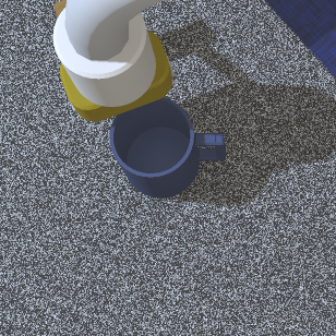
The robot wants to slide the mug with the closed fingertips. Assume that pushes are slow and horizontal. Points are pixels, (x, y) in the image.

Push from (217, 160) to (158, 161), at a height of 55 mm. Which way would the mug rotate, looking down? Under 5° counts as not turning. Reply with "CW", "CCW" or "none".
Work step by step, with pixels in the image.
In the image, it goes mostly left.
The center of mass is at (164, 150). Projected to the push's height, it's at (162, 146).
The push's line passes below the center of mass.
Pushing left, below the center of mass, turns it clockwise.
Answer: CW
